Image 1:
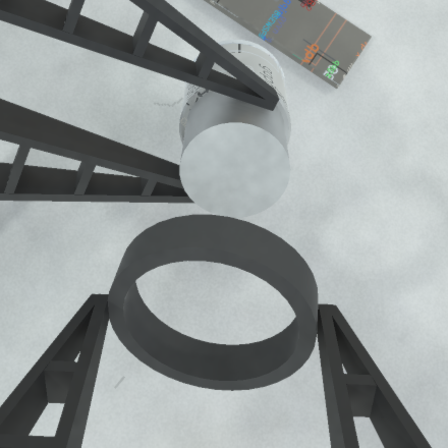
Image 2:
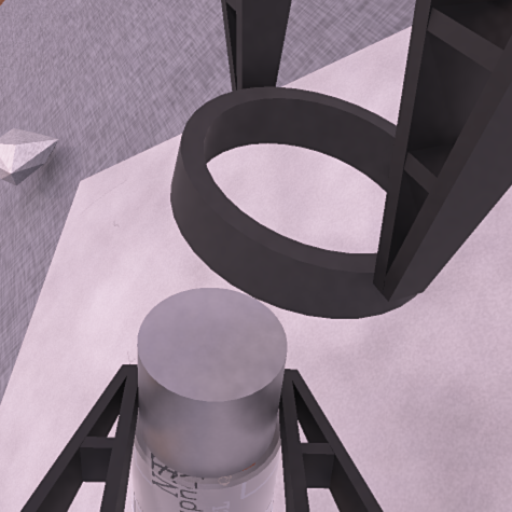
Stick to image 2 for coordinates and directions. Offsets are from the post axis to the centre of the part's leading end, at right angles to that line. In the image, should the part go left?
Yes
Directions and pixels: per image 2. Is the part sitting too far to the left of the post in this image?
No
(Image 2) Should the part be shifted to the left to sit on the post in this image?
Yes
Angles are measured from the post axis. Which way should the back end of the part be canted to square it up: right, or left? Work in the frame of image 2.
It should be canted left.
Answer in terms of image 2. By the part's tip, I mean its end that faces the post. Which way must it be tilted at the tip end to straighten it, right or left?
right
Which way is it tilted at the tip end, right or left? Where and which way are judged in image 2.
left
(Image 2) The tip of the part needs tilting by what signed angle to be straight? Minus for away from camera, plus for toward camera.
+3°
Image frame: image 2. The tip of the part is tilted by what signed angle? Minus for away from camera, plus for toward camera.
-3°
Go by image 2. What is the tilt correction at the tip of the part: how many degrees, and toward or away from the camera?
3° toward the camera
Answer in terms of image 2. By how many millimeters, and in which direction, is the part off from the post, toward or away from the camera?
3 mm away from the camera
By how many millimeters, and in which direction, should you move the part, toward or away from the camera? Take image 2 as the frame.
3 mm toward the camera
